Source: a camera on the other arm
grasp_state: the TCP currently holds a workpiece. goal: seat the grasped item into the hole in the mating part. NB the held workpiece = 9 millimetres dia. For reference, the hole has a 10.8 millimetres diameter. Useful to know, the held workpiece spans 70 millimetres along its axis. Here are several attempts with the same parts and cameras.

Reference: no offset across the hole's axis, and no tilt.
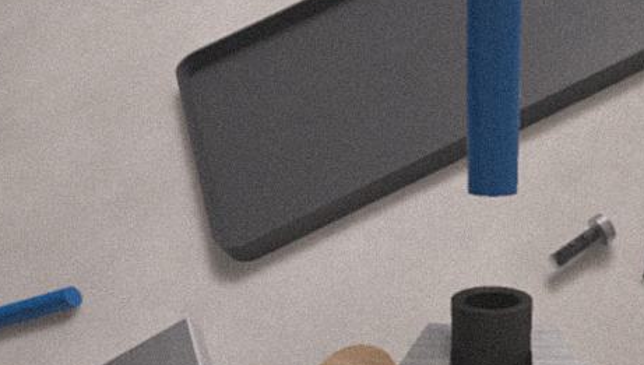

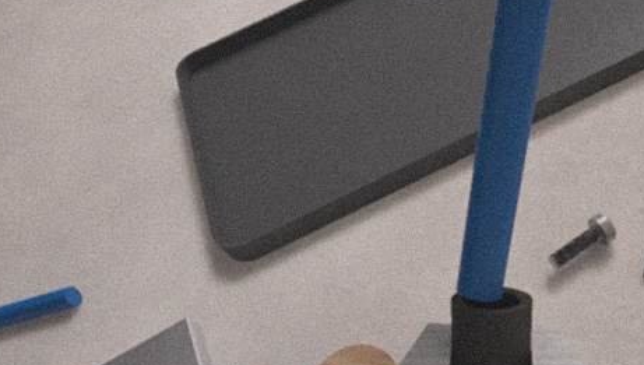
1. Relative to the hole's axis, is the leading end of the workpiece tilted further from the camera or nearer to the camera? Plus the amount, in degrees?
2 degrees nearer
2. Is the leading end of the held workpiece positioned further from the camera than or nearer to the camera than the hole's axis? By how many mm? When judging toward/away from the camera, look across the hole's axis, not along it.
1 mm further
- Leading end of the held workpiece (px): [478, 293]
